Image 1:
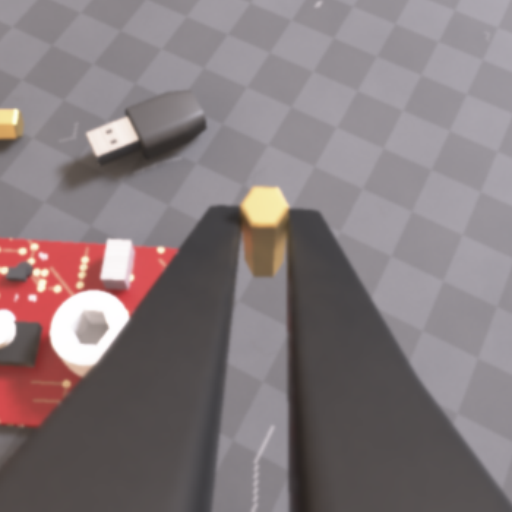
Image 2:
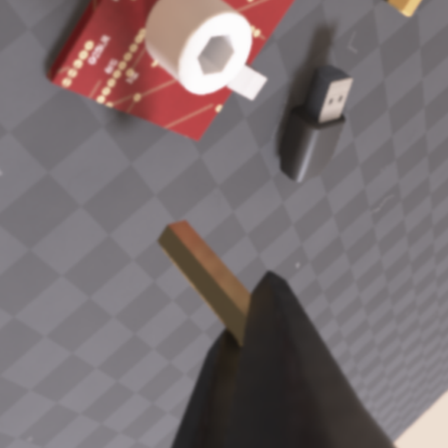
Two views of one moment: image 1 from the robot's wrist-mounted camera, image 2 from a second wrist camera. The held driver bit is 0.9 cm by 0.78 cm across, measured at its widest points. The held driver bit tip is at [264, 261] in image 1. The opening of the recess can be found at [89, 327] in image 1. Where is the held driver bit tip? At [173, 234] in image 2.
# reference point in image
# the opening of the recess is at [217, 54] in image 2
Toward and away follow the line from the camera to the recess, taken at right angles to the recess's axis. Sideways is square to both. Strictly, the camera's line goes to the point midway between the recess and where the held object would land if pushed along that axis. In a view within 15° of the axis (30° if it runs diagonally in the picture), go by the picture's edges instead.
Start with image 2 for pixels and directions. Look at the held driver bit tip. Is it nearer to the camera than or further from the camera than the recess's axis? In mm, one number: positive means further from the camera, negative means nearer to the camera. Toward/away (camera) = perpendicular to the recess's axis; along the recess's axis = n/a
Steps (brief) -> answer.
Image 2: leading end at [173, 234], recess at [217, 54]
Image 1: leading end at [264, 261], recess at [89, 327]
Let g be the gap along the axis, d the offset away from image 2's camera, and s the offset downward in image 2
s ≈ 32.6 mm
In image 2 it looks 16.2 mm out along the axis: 0.76 g + 0.64 d - 0.1 s = 16.2
In image 1 it looks 40.3 mm across the axis (right is positive): 0.81 d + 0.59 s = 40.3
Solving: g = 3.7 mm, d = 26.0 mm
=> 26.0

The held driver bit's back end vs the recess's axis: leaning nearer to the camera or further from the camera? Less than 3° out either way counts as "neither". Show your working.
Leading end at [173, 234]
20 mm back along its center line: [221, 291]
If it were straight, that would be at [228, 293]
The difference has a component of 5.5 px nearer to the camera
At about 2.3 px/mm, that's 5.5 / 2.3 = 2.4 mm
Its back end leans asin(2.4 / 20) = 7° that way, so its leading end points further from the camera
=> nearer
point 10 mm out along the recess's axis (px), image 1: [80, 313]
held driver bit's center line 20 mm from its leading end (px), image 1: [264, 236]
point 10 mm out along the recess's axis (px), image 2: [249, 81]
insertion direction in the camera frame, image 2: [-0.63, -0.63, 0.46]
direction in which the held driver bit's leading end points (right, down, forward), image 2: [-0.57, -0.60, 0.56]
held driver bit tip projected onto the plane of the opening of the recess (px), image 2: [164, 224]
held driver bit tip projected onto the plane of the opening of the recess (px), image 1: [263, 266]

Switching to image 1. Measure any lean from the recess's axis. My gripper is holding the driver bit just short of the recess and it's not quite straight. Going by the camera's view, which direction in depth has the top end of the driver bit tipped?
Toward the camera

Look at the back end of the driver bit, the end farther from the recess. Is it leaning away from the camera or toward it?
Toward it

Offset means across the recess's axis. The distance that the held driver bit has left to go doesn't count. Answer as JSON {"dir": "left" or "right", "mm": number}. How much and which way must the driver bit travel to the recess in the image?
{"dir": "left", "mm": 41.7}

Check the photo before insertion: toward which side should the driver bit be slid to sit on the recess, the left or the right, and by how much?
The left, 41.7 mm
